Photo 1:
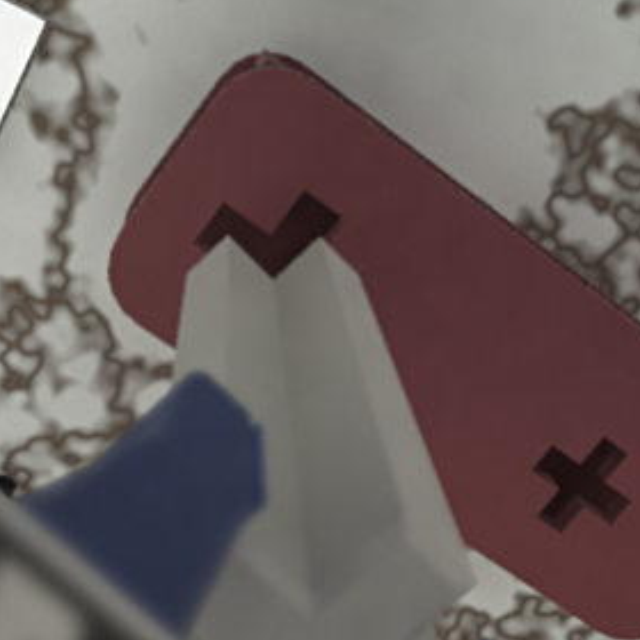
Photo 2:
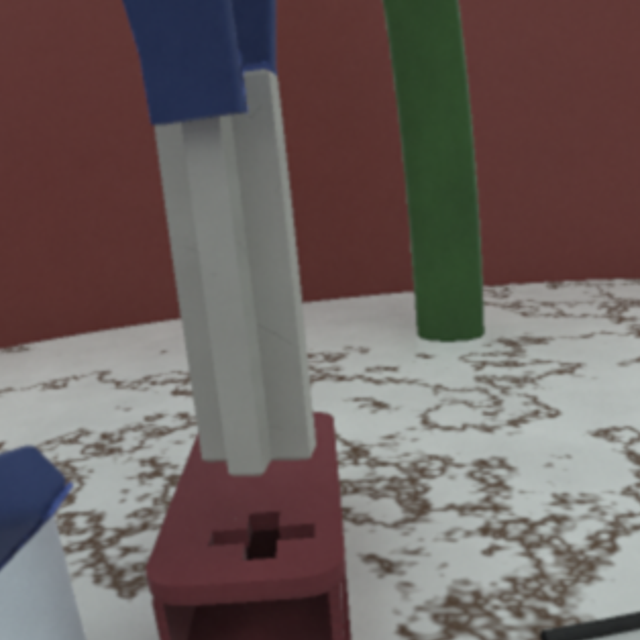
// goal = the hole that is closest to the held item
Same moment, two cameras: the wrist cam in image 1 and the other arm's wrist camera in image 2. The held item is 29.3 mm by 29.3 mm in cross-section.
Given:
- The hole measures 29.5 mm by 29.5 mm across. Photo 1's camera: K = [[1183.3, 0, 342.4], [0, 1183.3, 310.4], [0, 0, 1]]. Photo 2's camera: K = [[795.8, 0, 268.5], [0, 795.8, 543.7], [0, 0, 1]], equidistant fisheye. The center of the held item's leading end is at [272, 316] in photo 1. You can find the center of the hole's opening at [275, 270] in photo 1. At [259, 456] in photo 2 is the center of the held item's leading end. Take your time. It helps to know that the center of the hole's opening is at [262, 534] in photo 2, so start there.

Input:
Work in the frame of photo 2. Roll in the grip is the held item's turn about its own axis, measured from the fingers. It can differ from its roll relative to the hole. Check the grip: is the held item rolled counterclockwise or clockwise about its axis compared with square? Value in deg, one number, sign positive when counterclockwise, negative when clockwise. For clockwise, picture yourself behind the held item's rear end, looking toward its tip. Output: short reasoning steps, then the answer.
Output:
Across its tip, its midline runs from [211, 457] to [309, 455]
Square in the fingers, that would run from [211, 457] to [309, 455]
So it's rolled about 0°
=> 0
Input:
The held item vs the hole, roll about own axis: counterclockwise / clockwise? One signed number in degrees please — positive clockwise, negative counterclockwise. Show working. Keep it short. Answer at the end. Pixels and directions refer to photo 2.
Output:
Across its tip, its midline runs from [211, 457] to [309, 455]
Matched to the hole, that would run from [210, 460] to [309, 452]
So it's rolled about 10° clockwise
=> 10
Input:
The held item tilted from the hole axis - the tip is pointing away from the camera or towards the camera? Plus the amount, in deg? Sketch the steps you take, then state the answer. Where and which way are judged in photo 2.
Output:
If it were straight, the held item would be seen about 70° from end-on
It's seen about 70° from end-on
Its rear end leans 70 - 70 = 0°
=> 0 deg
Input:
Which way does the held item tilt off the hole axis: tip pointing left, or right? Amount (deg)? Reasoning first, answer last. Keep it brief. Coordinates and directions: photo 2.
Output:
Tip at [259, 456]
50 mm back along its center line: [236, 270]
If it were straight, that would be at [236, 270]
The difference has a component of 0.0 px right
At about 4.03 px/mm, that's 0.0 / 4.03 = 0.0 mm
Its rear end leans asin(0.0 / 50) = 0° that way
=> 0 deg
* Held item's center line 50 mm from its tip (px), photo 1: [285, 437]
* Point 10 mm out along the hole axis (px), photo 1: [277, 284]
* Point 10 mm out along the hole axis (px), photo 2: [257, 501]
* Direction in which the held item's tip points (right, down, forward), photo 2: [0.11, 0.89, 0.45]
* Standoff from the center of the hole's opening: 23.3 mm
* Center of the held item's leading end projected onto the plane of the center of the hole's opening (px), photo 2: [269, 534]
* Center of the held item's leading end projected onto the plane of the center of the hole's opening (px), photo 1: [268, 278]
